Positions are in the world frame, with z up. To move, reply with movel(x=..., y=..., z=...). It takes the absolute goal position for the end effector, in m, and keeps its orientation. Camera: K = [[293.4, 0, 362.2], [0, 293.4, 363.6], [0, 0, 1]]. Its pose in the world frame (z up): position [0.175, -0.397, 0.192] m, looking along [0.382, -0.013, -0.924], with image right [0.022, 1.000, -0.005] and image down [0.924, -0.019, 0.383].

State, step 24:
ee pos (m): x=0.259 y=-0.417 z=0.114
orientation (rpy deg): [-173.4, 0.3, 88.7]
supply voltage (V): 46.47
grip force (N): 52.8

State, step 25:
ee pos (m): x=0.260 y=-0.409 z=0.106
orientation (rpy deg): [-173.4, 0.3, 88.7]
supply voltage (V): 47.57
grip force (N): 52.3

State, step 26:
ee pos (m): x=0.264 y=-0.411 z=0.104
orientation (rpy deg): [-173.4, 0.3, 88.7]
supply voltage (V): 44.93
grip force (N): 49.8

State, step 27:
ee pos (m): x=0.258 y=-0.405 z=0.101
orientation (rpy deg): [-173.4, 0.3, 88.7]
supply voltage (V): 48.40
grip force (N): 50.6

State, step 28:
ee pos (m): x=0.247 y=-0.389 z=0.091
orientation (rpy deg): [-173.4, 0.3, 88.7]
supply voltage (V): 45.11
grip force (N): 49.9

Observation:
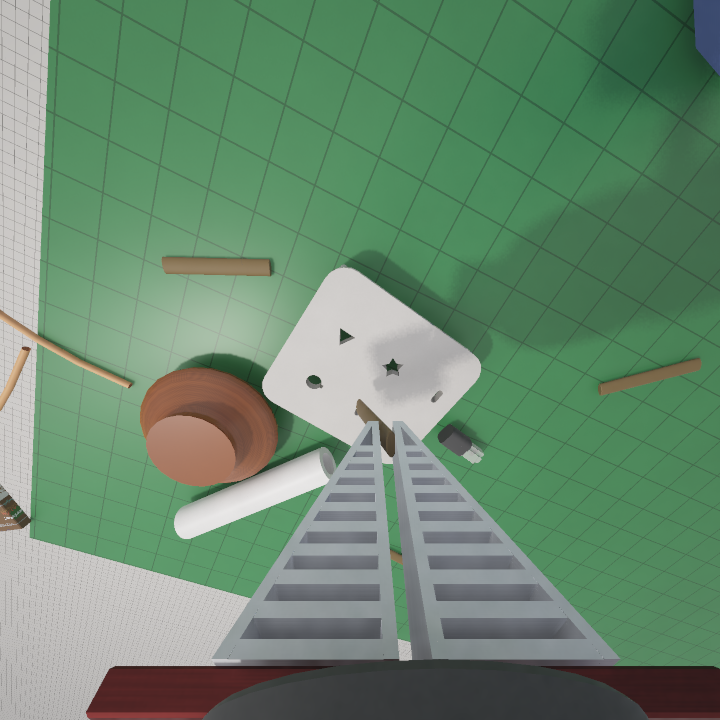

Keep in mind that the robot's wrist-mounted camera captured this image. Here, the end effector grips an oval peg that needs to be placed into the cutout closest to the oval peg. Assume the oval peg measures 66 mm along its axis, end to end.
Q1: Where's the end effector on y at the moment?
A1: -0.389

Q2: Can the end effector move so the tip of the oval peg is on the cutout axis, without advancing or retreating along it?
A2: movel(x=0.259, y=-0.389, z=0.091)

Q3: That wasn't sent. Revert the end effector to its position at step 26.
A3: movel(x=0.264, y=-0.411, z=0.104)

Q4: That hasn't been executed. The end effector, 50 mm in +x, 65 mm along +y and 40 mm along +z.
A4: movel(x=0.297, y=-0.324, z=0.131)
